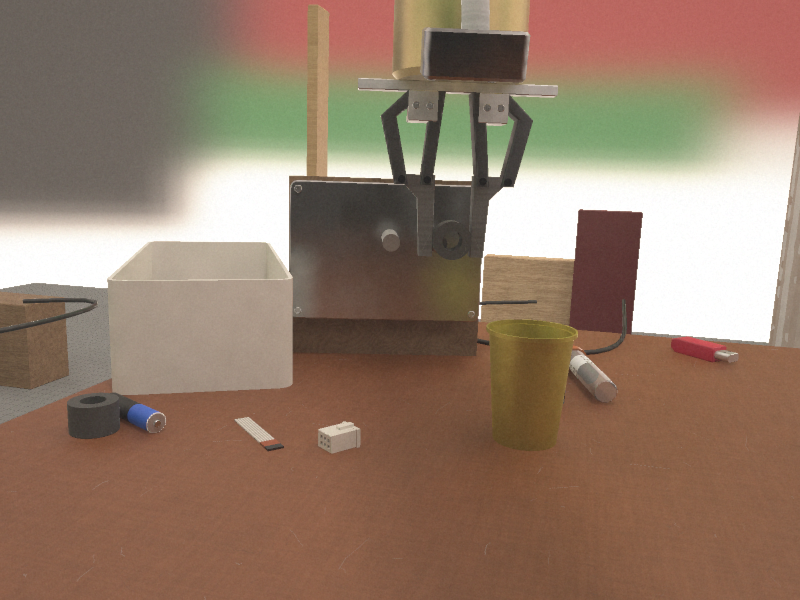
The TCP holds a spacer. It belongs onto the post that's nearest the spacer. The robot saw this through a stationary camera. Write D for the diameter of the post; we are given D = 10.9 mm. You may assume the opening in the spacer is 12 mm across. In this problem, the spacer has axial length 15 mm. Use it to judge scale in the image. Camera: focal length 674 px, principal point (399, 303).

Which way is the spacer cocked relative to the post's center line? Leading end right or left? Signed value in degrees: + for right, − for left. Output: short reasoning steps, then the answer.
Leading end at (449, 238)
10 mm back along its center line: (451, 240)
If it were straight, that would be at (451, 240)
The difference has a component of 0.0 px right
At about 1.65 px/mm, that's 0.0 / 1.65 = 0.0 mm
Its rear end leans asin(0.0 / 10) = 0° that way
Final answer: 0

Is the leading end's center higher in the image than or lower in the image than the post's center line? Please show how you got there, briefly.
Leading end at (449, 238), post at (438, 244)
Gap along the axis ≈ 0.1 mm
Pushed straight on, it lands at (449, 238)
Its miss has a component of 5.4 px up in the image
Scale that way ≈ 1.62 px/mm
Offset = 5.4 / 1.62 = 3.3 mm
Final answer: higher
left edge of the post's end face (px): (429, 244)
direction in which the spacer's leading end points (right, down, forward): [-0.04, -0.18, 0.98]
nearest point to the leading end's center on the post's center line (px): (438, 244)
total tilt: 0 degrees
